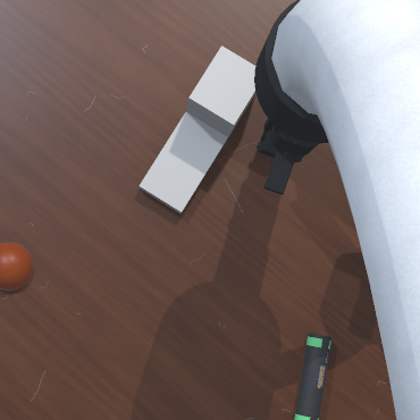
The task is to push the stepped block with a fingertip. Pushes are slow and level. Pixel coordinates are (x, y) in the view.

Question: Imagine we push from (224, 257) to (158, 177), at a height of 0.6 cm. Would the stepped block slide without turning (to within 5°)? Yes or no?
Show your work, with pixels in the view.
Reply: In the view, it goes mostly up.
The center of mass is at (214, 111). Projected to the push's height, it's at (212, 116).
The push's line passes left of the center of mass.
Pushing up, left of the center of mass, turns it clockwise.
Answer: No
